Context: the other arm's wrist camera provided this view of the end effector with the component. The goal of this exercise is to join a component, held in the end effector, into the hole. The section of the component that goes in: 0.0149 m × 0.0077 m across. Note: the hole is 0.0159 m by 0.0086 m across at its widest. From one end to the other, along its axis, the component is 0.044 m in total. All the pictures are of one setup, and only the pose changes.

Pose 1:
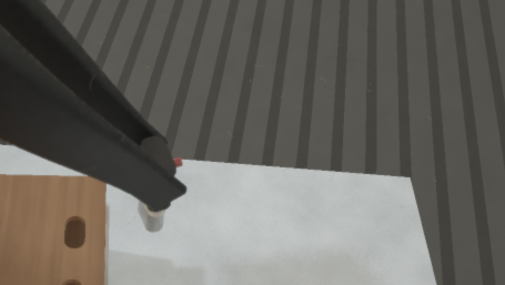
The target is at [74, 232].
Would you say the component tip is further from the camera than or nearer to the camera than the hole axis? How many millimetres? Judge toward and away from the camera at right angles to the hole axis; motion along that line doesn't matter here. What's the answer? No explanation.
Further, 6.1 mm

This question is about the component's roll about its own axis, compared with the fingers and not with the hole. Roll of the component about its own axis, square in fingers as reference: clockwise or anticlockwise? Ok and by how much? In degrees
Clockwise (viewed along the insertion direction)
Anticlockwise, 3.2°

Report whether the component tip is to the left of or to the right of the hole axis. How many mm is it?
Right, 30.8 mm

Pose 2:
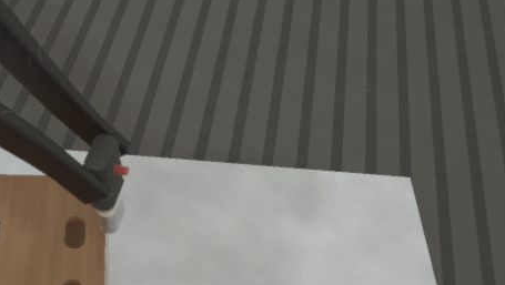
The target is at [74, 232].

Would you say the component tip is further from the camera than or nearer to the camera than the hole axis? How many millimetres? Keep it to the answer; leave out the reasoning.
Further, 4.6 mm

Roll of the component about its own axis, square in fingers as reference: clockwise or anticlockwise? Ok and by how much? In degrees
Clockwise, 0.1°

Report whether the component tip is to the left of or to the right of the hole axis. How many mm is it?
Right, 15.7 mm

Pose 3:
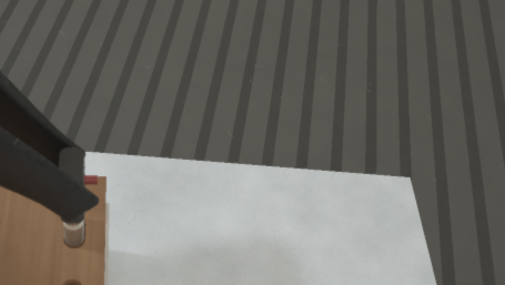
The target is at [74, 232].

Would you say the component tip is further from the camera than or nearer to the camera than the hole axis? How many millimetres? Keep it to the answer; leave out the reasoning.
Further, 0.2 mm

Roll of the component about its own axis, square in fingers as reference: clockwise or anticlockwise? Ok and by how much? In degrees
Clockwise, 14.6°

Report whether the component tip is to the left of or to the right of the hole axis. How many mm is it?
Left, 0.1 mm

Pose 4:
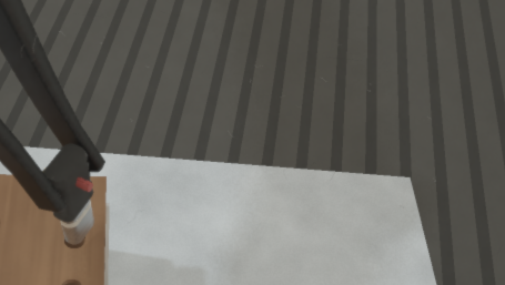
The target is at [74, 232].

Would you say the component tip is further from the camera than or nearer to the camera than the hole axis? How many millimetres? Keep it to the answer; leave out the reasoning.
Nearer, 4.8 mm

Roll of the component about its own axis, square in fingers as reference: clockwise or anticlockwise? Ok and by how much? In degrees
Anticlockwise, 5.2°

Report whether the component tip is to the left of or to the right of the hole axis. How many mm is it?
Right, 1.9 mm

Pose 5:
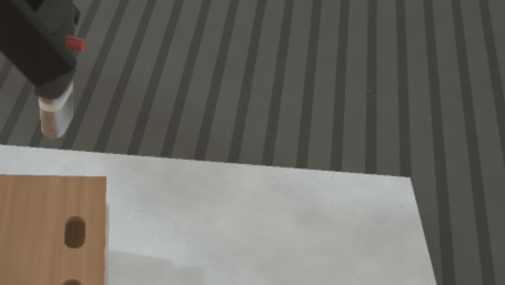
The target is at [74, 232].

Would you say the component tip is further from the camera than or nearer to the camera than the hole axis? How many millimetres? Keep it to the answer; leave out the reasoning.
Further, 2.4 mm

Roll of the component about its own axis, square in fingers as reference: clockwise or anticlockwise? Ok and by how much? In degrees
Clockwise, 18.5°

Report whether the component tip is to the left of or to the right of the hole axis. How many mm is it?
Left, 3.7 mm
